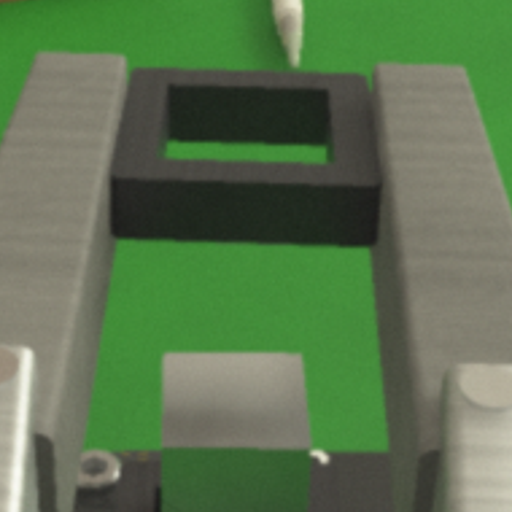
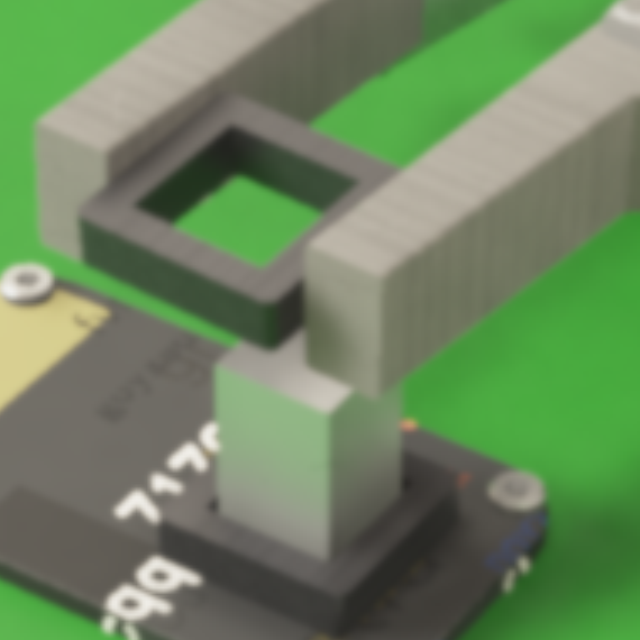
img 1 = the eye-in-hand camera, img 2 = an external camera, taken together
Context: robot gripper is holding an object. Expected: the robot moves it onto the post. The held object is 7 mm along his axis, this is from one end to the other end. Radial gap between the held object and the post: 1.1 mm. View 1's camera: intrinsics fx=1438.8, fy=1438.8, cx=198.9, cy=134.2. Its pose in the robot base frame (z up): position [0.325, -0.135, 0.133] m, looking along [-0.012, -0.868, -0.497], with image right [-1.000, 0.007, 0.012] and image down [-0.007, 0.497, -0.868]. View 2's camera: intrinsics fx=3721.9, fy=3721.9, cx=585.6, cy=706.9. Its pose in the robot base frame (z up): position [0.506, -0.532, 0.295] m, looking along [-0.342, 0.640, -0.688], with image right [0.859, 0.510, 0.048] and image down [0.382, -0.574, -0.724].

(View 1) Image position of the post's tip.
(234, 398)
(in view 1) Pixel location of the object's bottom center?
(245, 181)
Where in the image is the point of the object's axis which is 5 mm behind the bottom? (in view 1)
(246, 139)
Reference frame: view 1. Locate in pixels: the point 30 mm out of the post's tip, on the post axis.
(242, 157)
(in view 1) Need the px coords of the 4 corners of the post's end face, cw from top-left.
(163, 353), (301, 353), (311, 448), (161, 447)
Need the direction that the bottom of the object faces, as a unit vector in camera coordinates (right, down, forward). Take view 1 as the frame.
[-0.01, 0.89, 0.45]
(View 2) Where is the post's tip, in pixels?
(309, 353)
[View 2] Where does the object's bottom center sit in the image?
(249, 245)
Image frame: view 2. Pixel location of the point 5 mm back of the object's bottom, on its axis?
(247, 209)
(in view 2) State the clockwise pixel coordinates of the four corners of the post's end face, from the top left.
(214, 364), (291, 296), (402, 342), (328, 413)
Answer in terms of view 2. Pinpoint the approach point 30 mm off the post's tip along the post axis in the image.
(308, 134)
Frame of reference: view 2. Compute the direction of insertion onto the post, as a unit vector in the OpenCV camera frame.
[-0.05, 0.72, 0.69]
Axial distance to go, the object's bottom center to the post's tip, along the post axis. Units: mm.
21.0 mm
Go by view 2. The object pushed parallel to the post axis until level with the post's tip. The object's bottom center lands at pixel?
(252, 397)
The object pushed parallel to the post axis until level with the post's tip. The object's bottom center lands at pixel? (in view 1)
(240, 339)
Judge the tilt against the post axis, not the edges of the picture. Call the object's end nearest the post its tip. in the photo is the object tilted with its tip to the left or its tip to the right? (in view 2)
right
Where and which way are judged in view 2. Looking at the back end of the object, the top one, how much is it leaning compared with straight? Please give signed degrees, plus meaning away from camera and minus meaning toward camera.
-3°
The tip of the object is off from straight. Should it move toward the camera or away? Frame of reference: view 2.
toward
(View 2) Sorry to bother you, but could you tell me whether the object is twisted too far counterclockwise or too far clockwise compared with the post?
Clockwise
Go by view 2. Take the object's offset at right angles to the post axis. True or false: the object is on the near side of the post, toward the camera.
True
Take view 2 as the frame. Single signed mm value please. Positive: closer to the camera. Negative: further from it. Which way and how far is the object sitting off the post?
7.8
